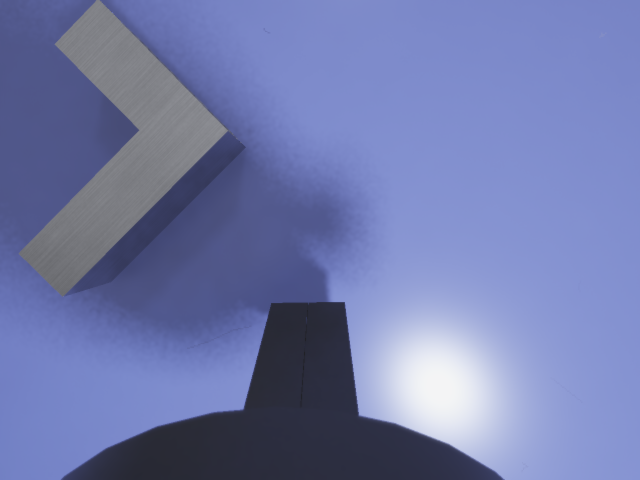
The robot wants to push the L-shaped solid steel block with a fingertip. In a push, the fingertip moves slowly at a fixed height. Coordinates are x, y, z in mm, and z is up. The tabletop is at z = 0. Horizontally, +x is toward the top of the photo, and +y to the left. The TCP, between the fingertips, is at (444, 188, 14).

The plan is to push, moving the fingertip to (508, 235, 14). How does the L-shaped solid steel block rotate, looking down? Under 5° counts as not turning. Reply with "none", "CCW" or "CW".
CCW

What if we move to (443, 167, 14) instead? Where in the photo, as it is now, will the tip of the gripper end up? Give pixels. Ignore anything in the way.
(368, 325)
